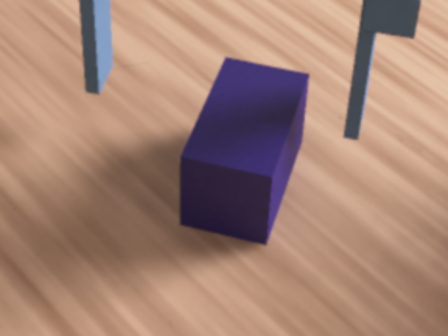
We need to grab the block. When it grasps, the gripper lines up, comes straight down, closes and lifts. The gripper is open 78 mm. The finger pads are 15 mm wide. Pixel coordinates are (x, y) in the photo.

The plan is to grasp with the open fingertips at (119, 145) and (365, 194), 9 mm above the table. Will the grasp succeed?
Yes
